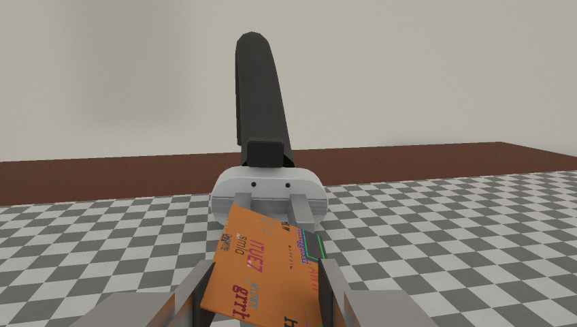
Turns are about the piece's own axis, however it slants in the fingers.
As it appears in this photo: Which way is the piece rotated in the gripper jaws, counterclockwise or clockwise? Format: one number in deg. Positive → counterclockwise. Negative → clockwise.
-22
